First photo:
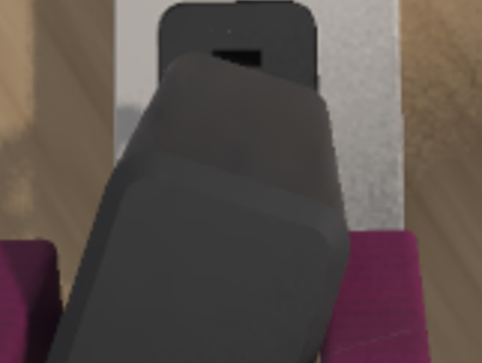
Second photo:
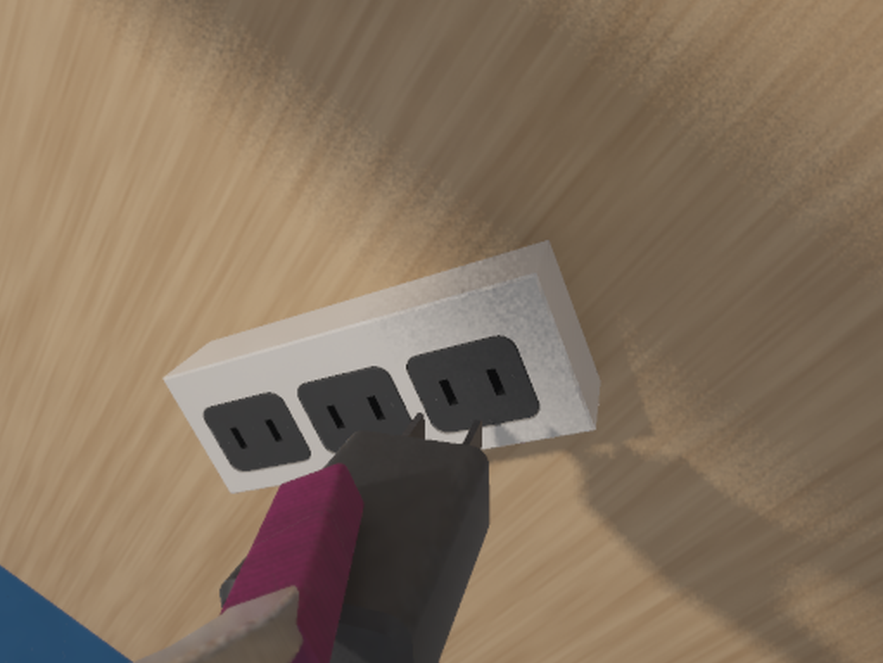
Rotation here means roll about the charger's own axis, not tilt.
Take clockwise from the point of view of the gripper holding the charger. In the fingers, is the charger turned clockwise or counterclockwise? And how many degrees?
19° clockwise
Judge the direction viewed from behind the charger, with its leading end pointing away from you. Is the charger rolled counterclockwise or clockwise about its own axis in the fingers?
clockwise
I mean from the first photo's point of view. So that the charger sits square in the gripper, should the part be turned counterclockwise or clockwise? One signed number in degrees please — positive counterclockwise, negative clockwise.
19
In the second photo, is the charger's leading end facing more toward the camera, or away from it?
away
